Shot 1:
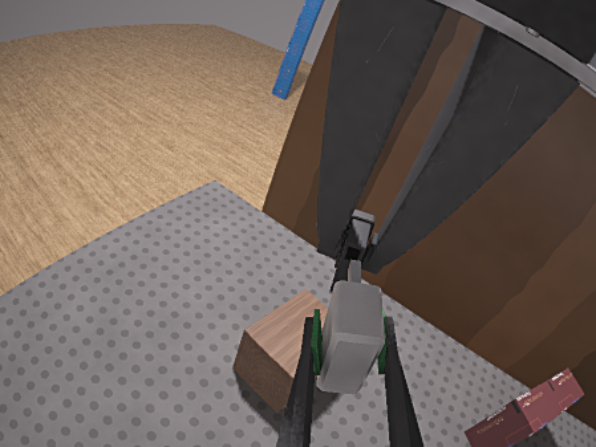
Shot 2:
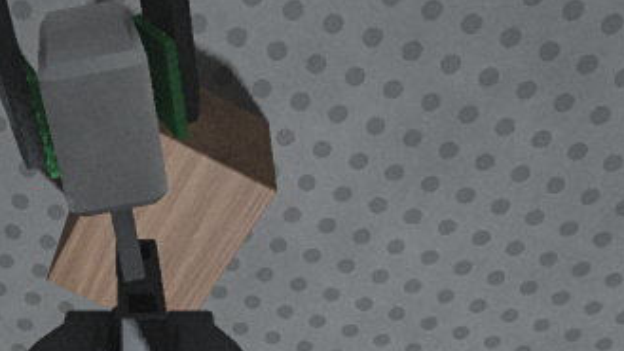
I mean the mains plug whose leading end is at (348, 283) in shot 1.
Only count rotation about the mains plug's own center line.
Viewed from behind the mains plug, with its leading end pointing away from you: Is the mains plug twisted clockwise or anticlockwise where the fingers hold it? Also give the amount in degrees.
clockwise, 13 degrees
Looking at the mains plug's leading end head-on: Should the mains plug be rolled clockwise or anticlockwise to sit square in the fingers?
clockwise
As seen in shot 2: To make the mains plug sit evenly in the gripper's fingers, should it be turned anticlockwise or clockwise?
anticlockwise
